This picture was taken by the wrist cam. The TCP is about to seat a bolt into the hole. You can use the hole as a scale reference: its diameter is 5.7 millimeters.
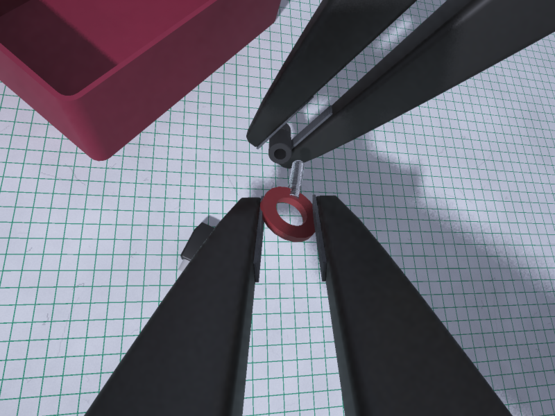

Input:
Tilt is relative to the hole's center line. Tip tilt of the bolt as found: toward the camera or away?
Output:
As found, the tip is tilted 7.0° toward the camera.

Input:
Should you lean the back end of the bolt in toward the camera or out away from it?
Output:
toward

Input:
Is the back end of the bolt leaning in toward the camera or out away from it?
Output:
away

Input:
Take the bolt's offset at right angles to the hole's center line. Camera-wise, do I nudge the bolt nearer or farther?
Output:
farther

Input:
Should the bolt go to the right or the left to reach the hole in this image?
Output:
The left

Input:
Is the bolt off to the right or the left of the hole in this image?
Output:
The right

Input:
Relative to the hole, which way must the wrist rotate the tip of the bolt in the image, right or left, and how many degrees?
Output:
Left, 8.3 degrees

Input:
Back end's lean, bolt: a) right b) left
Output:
b
